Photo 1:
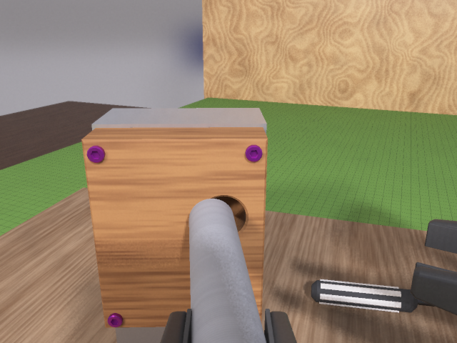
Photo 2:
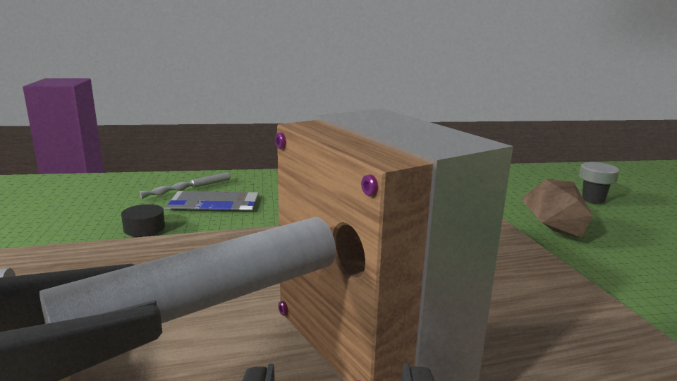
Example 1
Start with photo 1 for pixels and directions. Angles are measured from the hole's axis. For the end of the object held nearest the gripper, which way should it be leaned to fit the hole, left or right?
left

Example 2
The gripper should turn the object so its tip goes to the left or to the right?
So the tip goes to the right.

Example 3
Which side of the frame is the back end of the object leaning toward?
Right

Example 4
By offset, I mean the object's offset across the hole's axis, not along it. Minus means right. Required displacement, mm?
-5 mm

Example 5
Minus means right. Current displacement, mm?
5 mm

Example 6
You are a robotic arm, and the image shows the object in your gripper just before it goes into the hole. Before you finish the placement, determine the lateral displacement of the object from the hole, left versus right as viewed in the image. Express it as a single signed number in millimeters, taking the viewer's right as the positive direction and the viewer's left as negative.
-5 mm

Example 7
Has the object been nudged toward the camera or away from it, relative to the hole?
Toward it
